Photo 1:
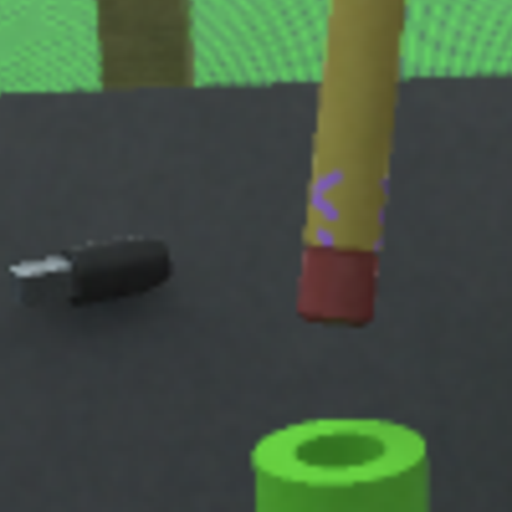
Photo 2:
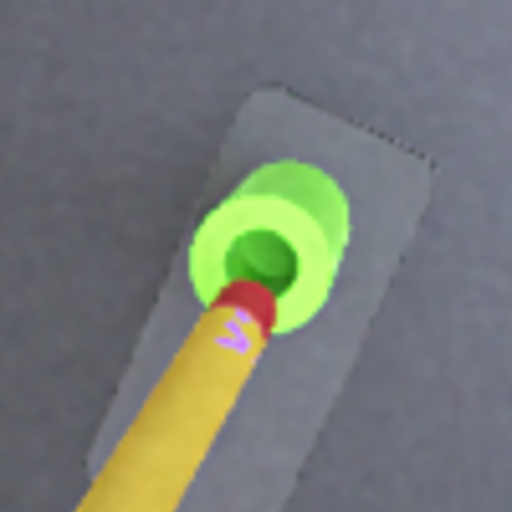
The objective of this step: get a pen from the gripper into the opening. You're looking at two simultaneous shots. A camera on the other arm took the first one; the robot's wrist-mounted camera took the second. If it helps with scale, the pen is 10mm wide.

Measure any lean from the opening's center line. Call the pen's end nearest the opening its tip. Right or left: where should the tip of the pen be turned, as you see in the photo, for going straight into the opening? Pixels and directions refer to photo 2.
left
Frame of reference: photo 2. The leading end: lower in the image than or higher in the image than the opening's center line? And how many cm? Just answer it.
0.30 cm lower
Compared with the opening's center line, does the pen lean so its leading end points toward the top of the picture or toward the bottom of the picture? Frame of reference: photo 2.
up
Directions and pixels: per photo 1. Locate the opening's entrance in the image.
(339, 450)
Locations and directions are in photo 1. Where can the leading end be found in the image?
(334, 323)
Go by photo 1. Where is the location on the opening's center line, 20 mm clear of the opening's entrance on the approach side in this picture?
(333, 303)
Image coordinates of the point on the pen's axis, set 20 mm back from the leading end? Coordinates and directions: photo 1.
(350, 170)
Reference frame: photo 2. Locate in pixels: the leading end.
(248, 306)
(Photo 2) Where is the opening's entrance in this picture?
(261, 265)
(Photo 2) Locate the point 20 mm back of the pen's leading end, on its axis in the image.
(208, 372)
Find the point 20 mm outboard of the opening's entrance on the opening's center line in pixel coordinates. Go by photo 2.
(244, 291)
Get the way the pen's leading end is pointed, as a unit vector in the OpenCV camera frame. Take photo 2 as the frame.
[0.15, -0.49, 0.86]
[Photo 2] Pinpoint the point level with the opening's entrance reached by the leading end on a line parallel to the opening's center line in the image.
(261, 283)
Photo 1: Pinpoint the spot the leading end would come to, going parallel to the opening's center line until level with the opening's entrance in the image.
(339, 441)
